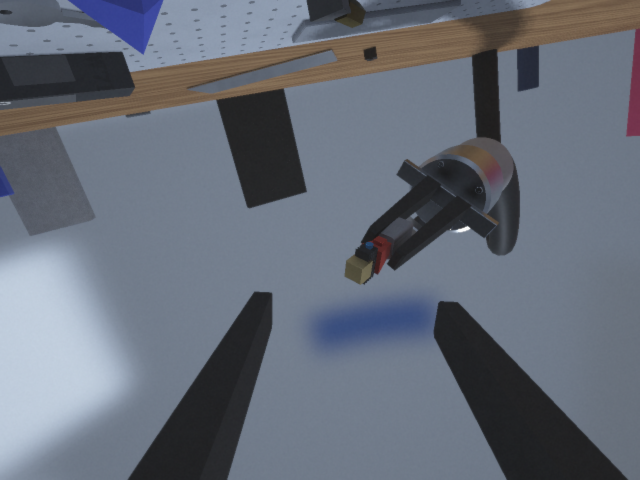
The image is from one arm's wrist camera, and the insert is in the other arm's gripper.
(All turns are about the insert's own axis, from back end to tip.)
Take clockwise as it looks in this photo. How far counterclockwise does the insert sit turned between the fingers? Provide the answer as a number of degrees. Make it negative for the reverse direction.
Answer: 19

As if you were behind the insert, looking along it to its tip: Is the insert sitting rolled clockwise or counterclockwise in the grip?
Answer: clockwise

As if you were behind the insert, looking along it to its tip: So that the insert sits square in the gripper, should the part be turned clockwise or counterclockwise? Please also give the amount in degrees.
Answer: 19 deg counterclockwise

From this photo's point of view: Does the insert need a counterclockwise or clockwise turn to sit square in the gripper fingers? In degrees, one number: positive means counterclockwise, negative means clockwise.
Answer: -19
